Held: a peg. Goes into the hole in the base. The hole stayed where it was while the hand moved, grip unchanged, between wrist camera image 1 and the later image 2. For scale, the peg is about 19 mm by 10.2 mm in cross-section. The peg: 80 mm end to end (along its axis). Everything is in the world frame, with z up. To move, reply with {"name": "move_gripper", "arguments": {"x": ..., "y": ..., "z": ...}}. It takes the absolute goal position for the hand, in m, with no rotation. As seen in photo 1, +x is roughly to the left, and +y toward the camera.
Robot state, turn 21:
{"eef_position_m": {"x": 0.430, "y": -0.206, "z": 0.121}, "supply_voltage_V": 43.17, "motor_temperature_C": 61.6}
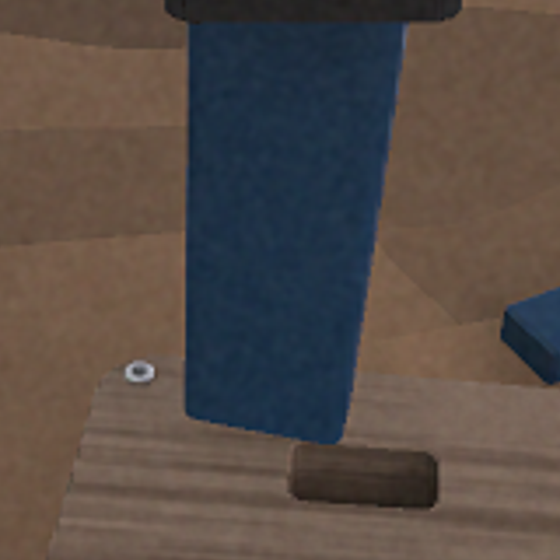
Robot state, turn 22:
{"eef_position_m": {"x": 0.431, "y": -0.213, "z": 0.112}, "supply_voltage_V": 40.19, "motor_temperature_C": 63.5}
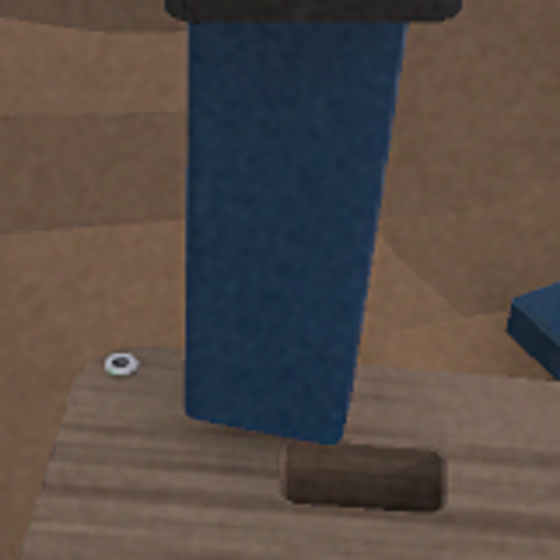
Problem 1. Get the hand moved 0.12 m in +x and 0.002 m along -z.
{"name": "move_gripper", "arguments": {"x": 0.551, "y": -0.213, "z": 0.110}}

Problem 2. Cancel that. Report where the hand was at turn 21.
{"x": 0.430, "y": -0.206, "z": 0.121}
